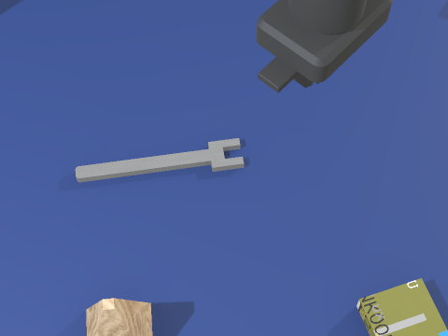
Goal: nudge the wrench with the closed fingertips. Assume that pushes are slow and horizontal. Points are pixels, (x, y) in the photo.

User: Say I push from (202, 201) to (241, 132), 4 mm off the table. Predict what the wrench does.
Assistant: It slides, and turns counterclockwise by about 25° (seen from above).
